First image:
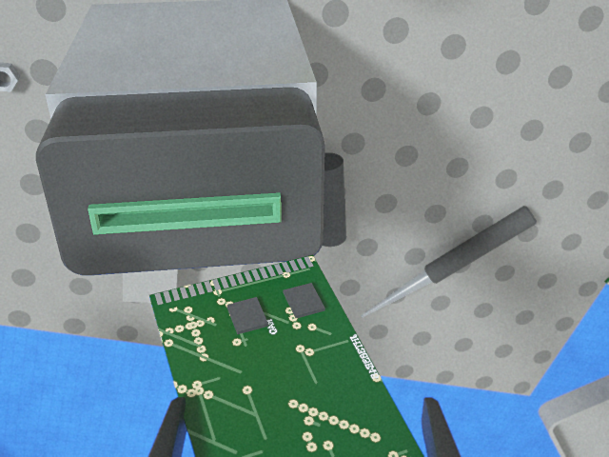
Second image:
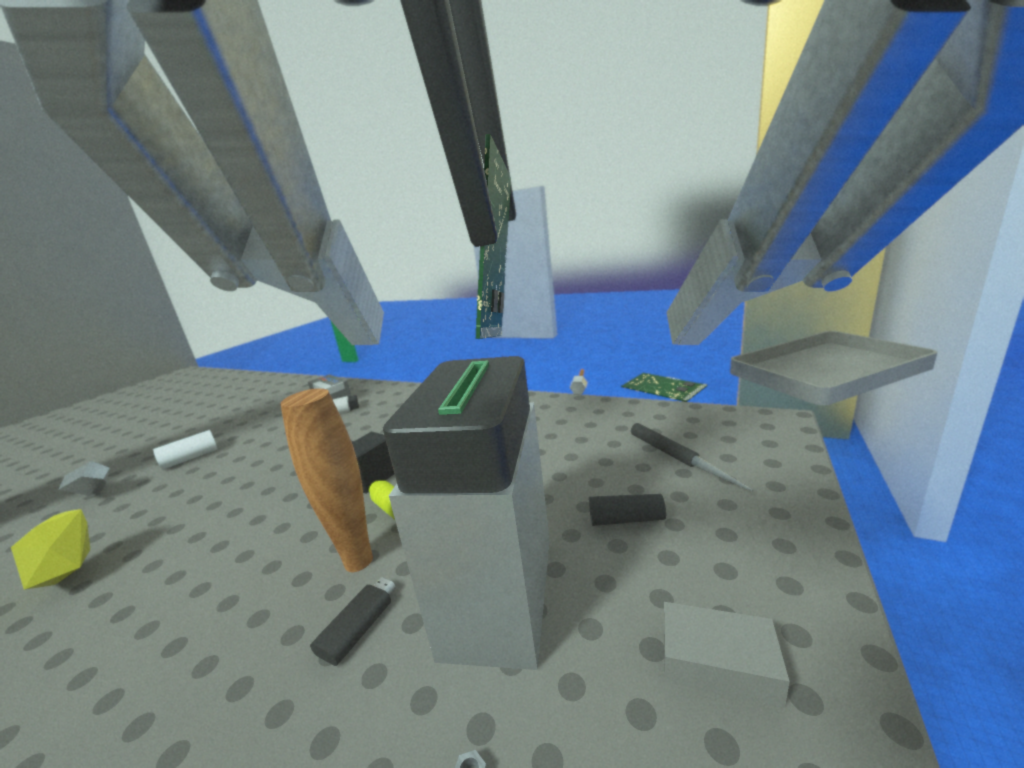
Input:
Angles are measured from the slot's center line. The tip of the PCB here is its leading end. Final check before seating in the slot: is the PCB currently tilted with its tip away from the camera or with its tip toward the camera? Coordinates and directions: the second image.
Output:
It is tilted with its tip 12° toward the camera.
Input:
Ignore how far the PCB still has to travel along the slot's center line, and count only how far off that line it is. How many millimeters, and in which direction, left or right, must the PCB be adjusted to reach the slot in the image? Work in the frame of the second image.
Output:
11.9 mm, left
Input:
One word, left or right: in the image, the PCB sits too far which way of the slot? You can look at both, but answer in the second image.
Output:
right
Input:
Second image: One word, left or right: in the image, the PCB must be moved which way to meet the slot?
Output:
left
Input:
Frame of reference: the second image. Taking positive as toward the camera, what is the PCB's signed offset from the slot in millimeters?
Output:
-8.0 mm
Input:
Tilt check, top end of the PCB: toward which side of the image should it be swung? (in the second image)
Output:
Left
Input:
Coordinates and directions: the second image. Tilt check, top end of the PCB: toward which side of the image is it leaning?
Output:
Right
